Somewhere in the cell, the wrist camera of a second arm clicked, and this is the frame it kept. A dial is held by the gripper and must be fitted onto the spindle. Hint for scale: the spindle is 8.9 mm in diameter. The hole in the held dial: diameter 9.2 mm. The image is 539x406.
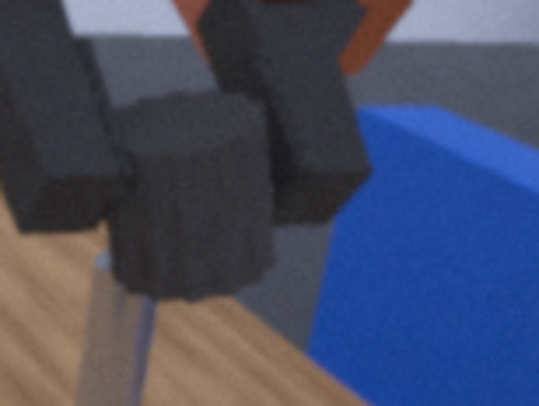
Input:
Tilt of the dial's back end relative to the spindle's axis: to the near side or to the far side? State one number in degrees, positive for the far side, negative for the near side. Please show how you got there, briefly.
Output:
If it were straight, the dial would be seen about 70° from end-on
It's seen about 63° from end-on
Its back end leans 70 - 63 = 7° to the near side, so its leading end points to the far side
Final answer: -7
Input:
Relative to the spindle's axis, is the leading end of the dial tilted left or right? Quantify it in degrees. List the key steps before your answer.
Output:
Leading end at (193, 264)
10 mm back along its center line: (184, 186)
If it were straight, that would be at (206, 182)
The difference has a component of 21.1 px left
At about 8.86 px/mm, that's 21.1 / 8.86 = 2.4 mm
Its back end leans asin(2.4 / 10) = 14° that way, so its leading end points right
Final answer: Right, 14°
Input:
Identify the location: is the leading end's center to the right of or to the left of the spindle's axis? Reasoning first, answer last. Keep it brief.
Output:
Leading end at (193, 264), spindle at (130, 252)
Gap along the axis ≈ 3.5 mm
Pushed straight on, it lands at (188, 291)
Its miss has a component of 63.5 px right
Scale that way ≈ 8.26 px/mm
Offset = 63.5 / 8.26 = 7.7 mm
Final answer: Right
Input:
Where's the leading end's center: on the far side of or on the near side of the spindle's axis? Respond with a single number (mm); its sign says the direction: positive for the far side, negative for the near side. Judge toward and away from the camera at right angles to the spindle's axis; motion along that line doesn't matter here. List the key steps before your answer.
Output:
Leading end at (193, 264), spindle at (130, 252)
Gap along the axis ≈ 3.5 mm
Pushed straight on, it lands at (188, 291)
Its miss has a component of 30.1 px to the near side
Scale that way ≈ 2.86 px/mm
Offset = 30.1 / 2.86 = 10.5 mm
Final answer: -10.5
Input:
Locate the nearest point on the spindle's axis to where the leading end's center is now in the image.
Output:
(134, 226)
